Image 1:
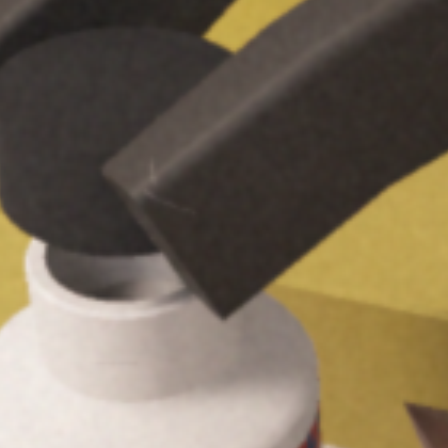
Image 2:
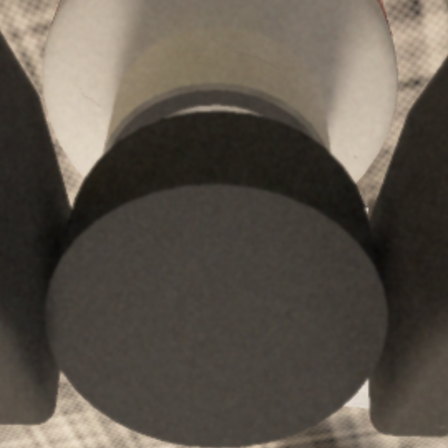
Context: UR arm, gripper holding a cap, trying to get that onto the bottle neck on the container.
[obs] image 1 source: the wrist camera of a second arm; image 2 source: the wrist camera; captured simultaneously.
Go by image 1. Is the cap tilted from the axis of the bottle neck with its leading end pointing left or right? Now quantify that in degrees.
Left, 4°

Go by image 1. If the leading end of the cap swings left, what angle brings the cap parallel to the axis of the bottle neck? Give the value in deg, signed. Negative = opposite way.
-4

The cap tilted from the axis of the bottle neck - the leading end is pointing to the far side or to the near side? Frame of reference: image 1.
Near side

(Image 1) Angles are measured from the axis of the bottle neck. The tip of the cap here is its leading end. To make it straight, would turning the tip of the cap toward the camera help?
No
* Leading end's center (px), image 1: (125, 185)
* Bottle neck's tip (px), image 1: (130, 248)
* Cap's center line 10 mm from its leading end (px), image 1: (122, 111)
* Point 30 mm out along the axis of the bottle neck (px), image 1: (104, 29)
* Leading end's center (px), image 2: (219, 244)
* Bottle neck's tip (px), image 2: (216, 190)
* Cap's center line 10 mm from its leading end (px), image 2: (217, 306)
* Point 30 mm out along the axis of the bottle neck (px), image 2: (207, 399)
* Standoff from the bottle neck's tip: 9.4 mm
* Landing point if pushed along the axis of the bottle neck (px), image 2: (221, 190)
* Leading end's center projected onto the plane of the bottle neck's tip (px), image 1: (132, 250)

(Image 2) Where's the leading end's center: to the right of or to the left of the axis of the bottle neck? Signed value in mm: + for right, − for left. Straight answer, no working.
0.6
